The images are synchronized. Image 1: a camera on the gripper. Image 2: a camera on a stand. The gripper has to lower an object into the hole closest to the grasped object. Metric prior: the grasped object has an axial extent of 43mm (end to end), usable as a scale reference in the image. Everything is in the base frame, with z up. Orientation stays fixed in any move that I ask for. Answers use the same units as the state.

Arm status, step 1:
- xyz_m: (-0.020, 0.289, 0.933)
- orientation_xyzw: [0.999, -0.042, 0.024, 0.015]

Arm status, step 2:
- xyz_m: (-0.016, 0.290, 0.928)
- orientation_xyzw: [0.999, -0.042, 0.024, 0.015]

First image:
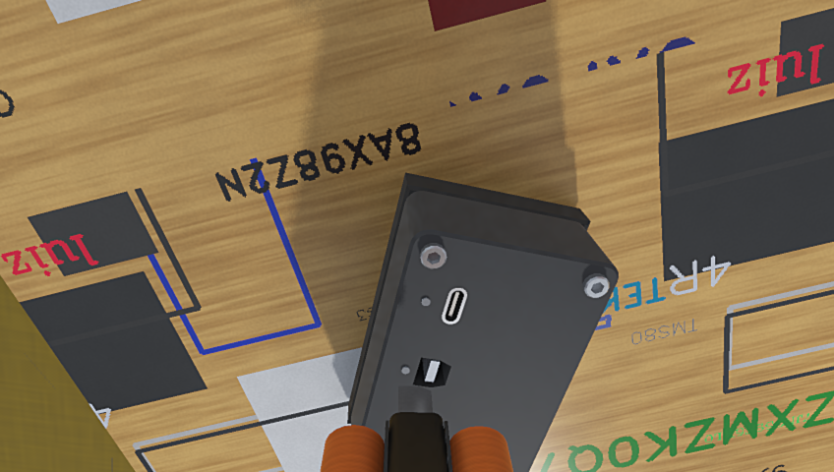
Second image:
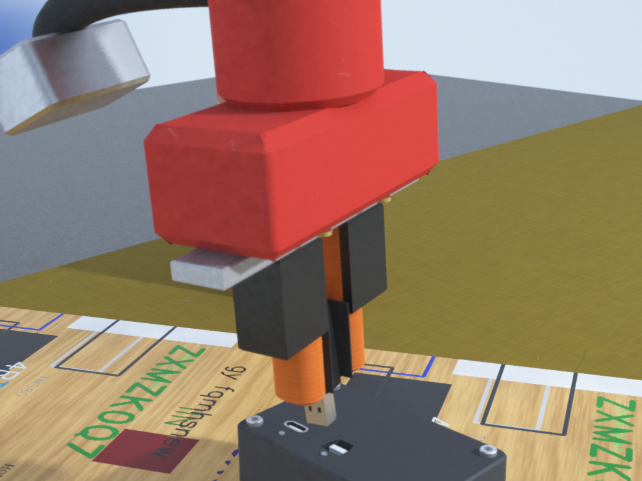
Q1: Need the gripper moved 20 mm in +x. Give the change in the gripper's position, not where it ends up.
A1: (0.020, 0.000, 0.000)

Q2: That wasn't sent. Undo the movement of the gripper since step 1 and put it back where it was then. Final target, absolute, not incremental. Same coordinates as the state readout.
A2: (-0.020, 0.289, 0.933)
